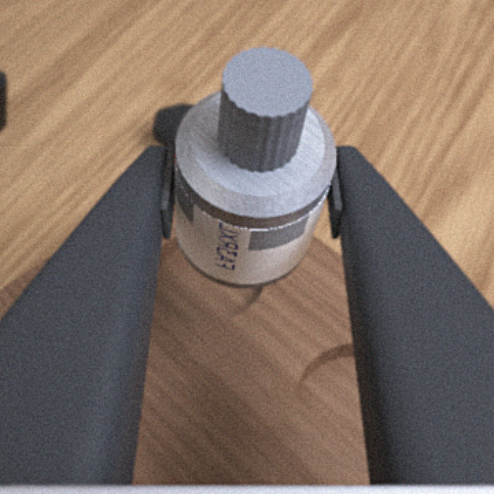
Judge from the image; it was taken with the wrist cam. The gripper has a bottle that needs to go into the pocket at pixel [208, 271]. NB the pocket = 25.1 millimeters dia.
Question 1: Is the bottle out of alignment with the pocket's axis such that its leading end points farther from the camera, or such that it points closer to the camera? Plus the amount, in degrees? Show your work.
Leading end at [242, 231]
30 mm back along its center line: [260, 122]
If it were straight, that would be at [236, 92]
The difference has a component of 28.0 px closer to the camera
At about 4.9 px/mm, that's 28.0 / 4.9 = 5.7 mm
Its upper end leans asin(5.7 / 30) = 11° that way, so its leading end points farther from the camera
Answer: farther, 11 deg
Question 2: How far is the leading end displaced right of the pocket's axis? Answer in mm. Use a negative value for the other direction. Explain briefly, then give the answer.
Leading end at [242, 231], pocket at [208, 271]
Gap along the axis ≈ 32.0 mm
Pushed straight in, it lands at [246, 334]
Its miss has a component of 33.6 px right
Scale that way ≈ 4.87 px/mm
Offset = 33.6 / 4.87 = 6.9 mm
Answer: +6.9
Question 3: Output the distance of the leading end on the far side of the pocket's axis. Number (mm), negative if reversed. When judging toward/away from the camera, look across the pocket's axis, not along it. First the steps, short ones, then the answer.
Leading end at [242, 231], pocket at [208, 271]
Gap along the axis ≈ 32.0 mm
Pushed straight in, it lands at [246, 334]
Its miss has a component of 65.5 px closer to the camera
Scale that way ≈ 4.11 px/mm
Offset = 65.5 / 4.11 = 15.9 mm
Answer: -15.9
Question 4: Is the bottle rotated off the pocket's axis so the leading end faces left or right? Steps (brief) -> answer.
Leading end at [242, 231]
30 mm back along its center line: [260, 122]
If it were straight, that would be at [236, 92]
The difference has a component of 20.9 px right
At about 7.44 px/mm, that's 20.9 / 7.44 = 2.8 mm
Its upper end leans asin(2.8 / 30) = 5° that way, so its leading end points left
Answer: left
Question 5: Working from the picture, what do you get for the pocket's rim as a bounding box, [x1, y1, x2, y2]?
[149, 226, 266, 322]
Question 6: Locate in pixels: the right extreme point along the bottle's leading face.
[296, 230]
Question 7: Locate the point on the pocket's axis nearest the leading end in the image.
[197, 167]
